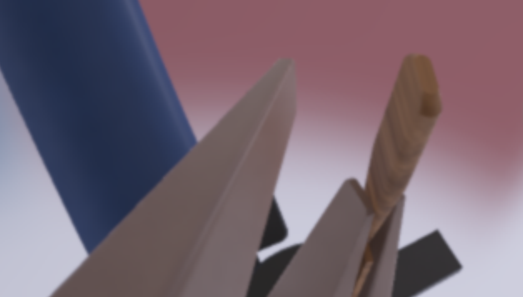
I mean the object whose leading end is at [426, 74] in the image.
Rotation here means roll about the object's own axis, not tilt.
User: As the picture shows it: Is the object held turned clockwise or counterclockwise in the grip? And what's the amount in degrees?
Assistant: clockwise, 18°
